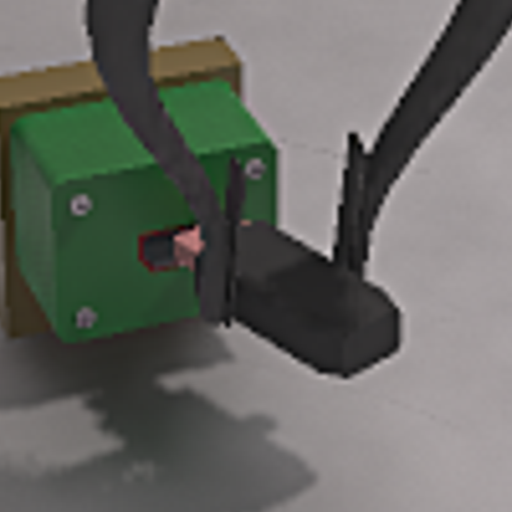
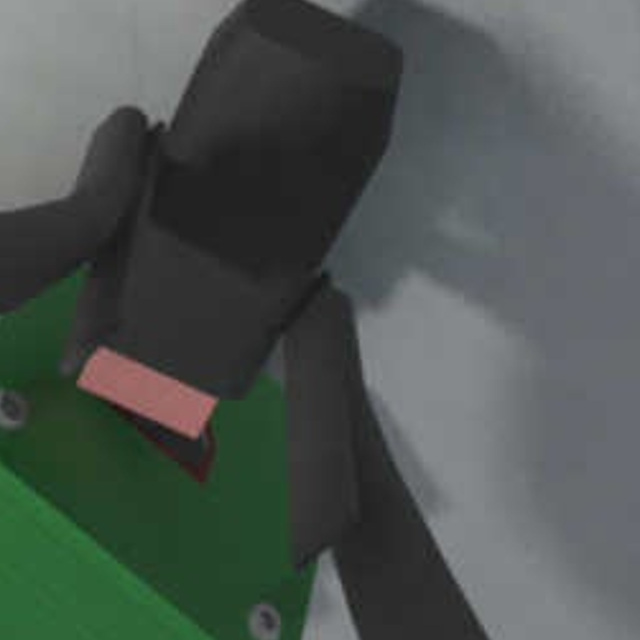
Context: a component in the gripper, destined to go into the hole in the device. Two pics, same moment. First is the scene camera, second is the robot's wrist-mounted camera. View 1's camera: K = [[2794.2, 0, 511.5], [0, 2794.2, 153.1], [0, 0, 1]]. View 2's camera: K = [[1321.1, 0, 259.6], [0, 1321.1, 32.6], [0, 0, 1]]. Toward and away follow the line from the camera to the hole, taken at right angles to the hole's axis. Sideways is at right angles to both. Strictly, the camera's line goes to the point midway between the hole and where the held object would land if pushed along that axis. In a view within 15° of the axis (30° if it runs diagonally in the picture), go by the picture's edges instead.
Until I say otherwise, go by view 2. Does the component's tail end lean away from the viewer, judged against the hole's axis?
No

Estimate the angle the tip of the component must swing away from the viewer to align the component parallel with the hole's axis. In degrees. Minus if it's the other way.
-8

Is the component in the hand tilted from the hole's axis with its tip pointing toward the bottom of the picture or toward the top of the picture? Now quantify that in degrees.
Down, 19°

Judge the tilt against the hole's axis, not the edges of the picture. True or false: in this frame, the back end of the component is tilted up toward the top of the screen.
True

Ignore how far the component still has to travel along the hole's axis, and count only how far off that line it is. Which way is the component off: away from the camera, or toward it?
toward

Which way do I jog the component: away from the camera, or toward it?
away
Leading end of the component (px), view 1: [200, 240]
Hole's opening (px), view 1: [178, 246]
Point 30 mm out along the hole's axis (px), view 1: [232, 325]
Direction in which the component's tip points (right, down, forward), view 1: [-0.72, -0.38, 0.59]
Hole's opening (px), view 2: [160, 409]
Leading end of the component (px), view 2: [144, 389]
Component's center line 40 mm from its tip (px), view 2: [287, 110]
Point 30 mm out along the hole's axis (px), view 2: [349, 272]
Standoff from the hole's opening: 2 mm
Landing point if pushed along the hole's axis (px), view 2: [130, 400]
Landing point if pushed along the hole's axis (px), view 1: [196, 234]

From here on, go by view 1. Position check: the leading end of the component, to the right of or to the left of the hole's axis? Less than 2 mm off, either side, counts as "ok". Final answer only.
Right

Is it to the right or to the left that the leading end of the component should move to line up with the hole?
Left
